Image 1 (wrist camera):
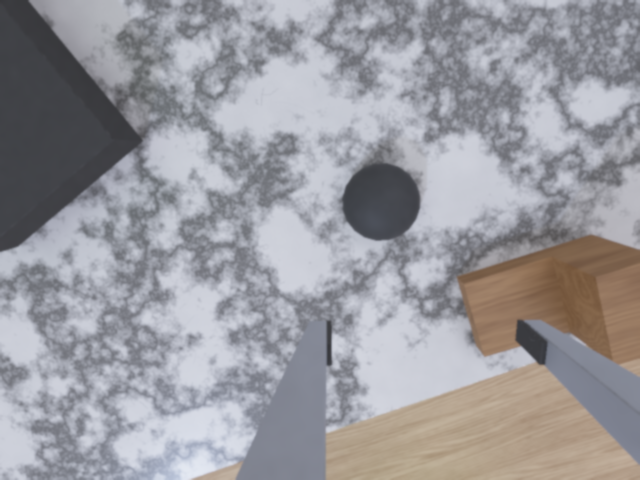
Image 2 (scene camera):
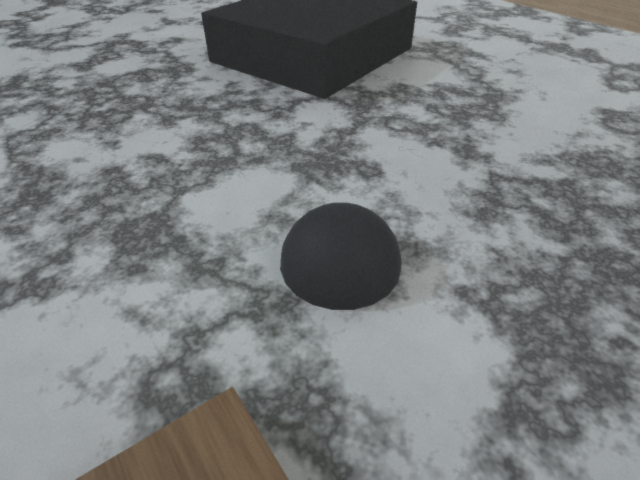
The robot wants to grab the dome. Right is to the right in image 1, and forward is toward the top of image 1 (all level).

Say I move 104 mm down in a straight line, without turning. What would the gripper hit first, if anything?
Nothing
